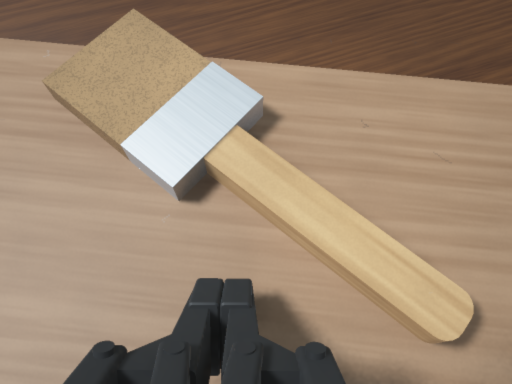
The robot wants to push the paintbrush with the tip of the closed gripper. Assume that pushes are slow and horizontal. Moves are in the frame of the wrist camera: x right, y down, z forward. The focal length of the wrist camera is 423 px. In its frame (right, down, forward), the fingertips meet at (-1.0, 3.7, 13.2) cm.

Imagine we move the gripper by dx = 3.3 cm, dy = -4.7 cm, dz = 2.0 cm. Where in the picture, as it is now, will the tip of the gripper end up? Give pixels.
(321, 164)

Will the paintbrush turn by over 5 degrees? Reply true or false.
true
